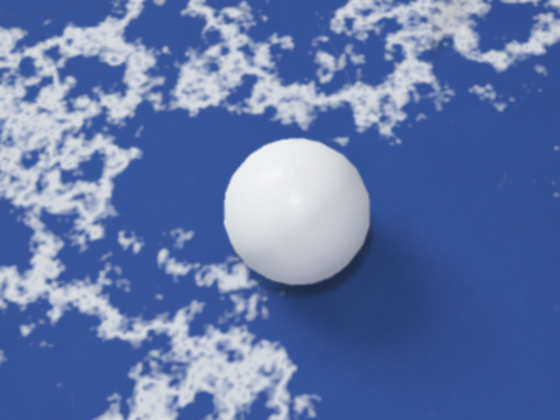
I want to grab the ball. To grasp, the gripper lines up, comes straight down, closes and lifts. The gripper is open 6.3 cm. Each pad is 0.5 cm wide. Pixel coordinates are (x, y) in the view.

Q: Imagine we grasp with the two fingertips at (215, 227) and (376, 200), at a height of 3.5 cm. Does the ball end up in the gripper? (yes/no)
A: yes
